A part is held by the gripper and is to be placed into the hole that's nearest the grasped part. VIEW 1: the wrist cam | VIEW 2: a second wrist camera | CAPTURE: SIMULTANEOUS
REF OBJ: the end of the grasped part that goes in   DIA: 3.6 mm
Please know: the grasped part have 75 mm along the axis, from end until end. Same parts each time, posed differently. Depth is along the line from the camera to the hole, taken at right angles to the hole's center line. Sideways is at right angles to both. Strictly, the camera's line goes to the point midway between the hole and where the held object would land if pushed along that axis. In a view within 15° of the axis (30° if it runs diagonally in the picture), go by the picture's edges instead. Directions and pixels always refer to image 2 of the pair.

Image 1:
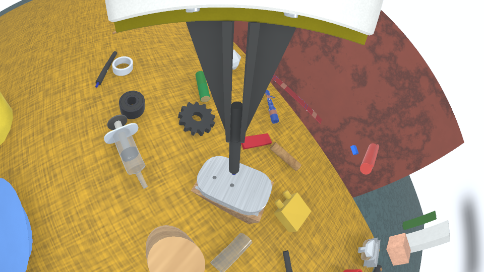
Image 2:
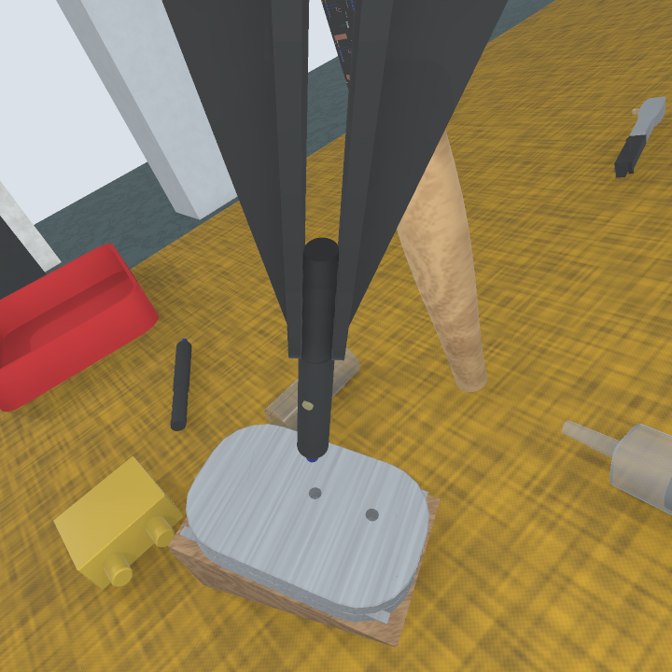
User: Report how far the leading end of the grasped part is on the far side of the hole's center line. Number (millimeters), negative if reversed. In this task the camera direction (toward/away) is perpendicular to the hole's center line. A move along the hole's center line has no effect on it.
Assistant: -1.2

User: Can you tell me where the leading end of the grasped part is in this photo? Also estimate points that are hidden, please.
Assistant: [312, 457]

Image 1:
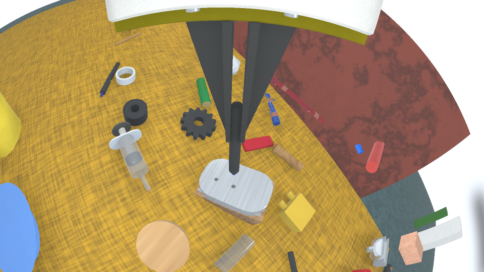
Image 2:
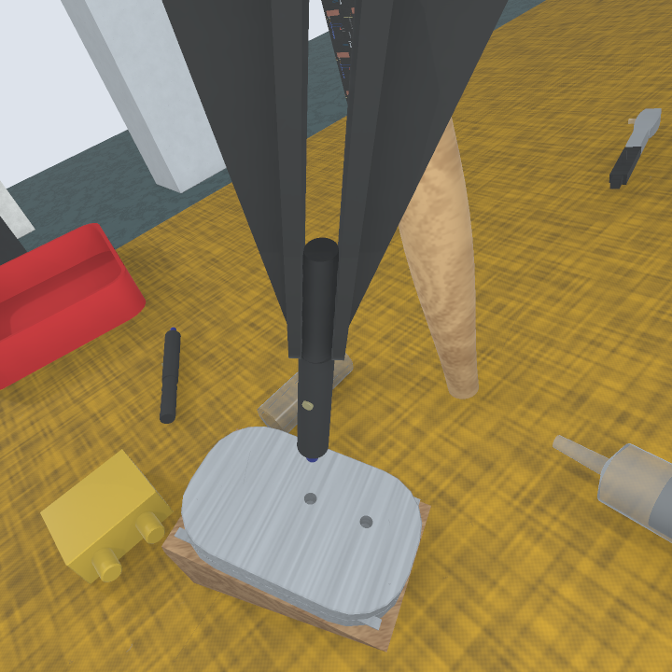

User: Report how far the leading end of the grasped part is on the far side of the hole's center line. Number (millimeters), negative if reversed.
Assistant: 0.0

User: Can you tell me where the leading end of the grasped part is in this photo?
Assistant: [312, 457]

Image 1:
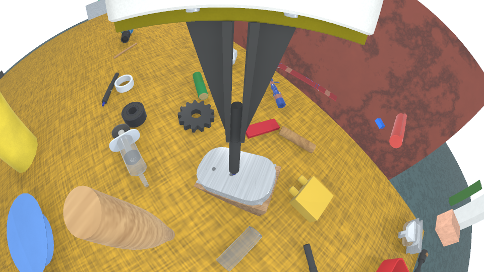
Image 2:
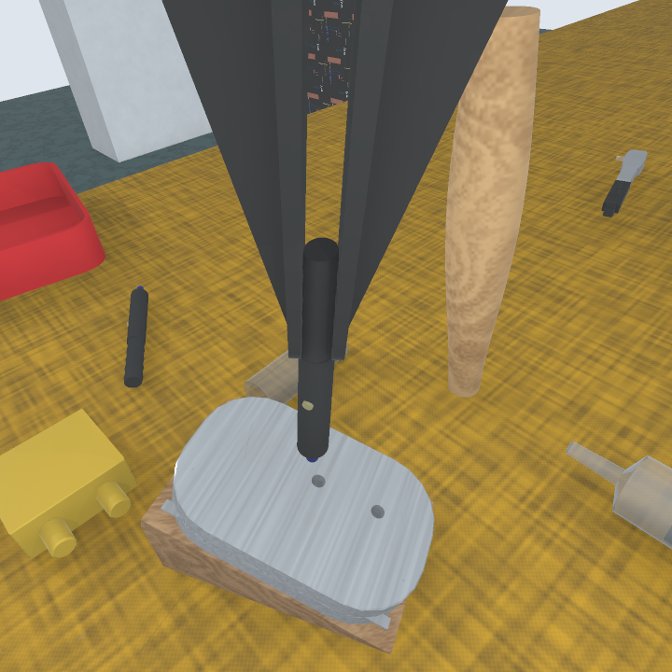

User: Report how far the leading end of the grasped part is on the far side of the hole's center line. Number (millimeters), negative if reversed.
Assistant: 1.8

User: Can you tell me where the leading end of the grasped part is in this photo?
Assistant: [312, 457]
